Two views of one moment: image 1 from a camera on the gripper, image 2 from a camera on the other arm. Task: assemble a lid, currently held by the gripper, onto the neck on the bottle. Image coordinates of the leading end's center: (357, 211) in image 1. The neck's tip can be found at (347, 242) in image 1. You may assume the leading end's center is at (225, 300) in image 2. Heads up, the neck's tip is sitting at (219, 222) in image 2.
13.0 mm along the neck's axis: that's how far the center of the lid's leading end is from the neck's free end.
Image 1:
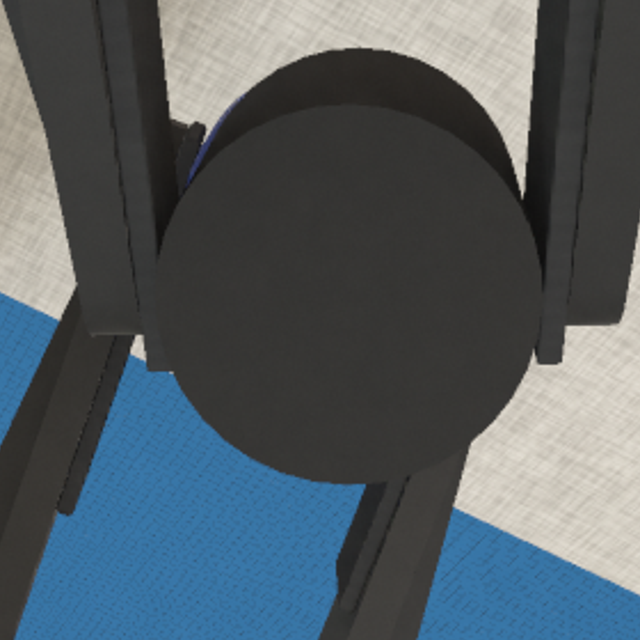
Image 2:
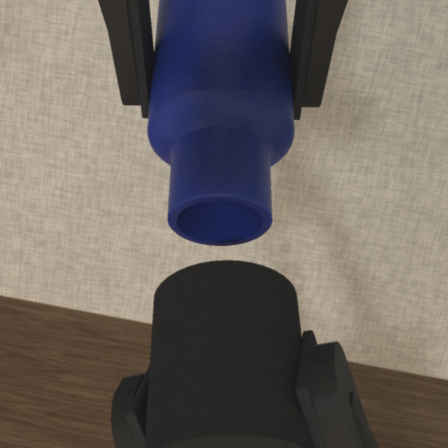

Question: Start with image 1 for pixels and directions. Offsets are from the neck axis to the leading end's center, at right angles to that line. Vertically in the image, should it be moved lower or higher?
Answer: Lower
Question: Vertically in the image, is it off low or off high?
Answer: High
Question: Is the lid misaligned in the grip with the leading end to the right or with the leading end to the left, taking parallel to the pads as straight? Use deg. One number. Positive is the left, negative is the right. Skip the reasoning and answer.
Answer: -2
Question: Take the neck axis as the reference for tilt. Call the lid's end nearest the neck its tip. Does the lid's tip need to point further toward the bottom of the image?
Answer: Yes
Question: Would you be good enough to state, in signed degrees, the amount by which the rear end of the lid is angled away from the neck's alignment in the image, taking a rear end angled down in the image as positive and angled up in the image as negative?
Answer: +8°
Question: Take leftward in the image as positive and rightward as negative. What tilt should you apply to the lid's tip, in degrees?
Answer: 5°
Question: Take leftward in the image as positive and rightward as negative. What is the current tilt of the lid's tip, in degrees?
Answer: -5°
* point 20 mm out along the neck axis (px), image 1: (362, 265)
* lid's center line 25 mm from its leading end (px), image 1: (348, 294)
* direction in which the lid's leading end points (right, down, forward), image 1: [0.05, -0.37, 0.93]
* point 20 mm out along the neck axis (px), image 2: (218, 334)
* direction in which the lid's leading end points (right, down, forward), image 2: [-0.01, -0.73, 0.68]
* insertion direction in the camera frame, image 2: [0.02, -0.83, 0.55]
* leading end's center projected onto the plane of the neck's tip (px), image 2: (225, 231)
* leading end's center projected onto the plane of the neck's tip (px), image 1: (348, 201)
